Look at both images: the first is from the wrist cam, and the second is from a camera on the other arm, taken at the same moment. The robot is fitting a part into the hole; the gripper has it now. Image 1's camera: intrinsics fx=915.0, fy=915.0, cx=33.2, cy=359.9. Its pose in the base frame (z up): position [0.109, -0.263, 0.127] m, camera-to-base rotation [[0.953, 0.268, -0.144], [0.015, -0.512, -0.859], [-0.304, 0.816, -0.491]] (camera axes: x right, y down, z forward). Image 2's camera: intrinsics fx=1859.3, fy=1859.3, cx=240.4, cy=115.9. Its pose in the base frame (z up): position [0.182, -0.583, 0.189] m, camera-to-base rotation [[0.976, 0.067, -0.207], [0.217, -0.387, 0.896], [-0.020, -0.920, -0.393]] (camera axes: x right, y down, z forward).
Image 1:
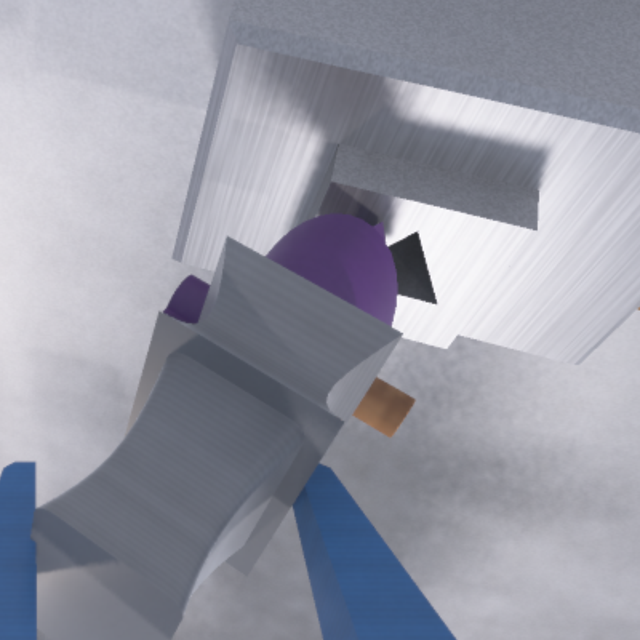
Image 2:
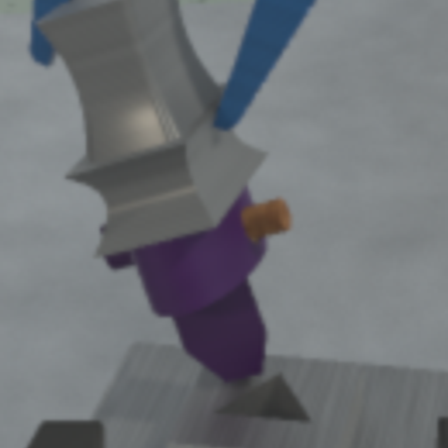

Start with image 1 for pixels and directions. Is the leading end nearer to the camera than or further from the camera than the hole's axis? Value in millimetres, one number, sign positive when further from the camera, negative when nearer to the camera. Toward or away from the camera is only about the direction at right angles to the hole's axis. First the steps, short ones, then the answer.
Image 1: leading end at (372, 241), hole at (393, 272)
Image 2: leading end at (247, 373), hole at (268, 402)
Let g be the gap along the axis, d the offset away from image 1's camera, and s the offset to the right in image 1
s ≈ -3.0 mm
In image 1 it looks -3.5 mm out along the axis: 0.77 g + 0.64 d + 0.01 s = -3.5
In image 2 it looks 4.3 mm out along the axis: 0.85 g - 0.53 d + 0.01 s = 4.3
Solving: g = 1.0 mm, d = -6.6 mm
Answer: -6.6
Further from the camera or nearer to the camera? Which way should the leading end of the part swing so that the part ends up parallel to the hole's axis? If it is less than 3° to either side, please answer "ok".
nearer
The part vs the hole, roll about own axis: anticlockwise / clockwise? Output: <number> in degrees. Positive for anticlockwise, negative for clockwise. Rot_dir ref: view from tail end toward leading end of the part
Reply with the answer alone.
0
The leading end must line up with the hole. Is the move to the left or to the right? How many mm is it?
right, 3.0 mm
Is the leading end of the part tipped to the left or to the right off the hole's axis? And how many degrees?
right, 18°
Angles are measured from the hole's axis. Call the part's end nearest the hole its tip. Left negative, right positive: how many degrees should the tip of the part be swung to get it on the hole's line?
-18°
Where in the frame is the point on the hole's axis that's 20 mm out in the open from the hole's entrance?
(374, 402)
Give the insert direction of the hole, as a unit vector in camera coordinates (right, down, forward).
[0.30, -0.82, 0.49]
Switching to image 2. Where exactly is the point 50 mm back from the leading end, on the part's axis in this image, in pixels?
(132, 58)
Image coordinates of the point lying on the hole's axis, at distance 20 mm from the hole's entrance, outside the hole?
(266, 279)
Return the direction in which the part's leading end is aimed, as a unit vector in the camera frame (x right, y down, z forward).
[0.33, 0.92, 0.20]
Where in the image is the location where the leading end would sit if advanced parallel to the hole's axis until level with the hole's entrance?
(247, 379)
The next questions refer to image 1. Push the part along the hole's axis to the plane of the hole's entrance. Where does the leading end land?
(373, 235)
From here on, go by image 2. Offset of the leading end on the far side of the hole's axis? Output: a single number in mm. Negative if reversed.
+6.5
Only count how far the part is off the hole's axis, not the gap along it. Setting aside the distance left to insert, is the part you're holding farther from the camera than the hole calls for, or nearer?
Farther
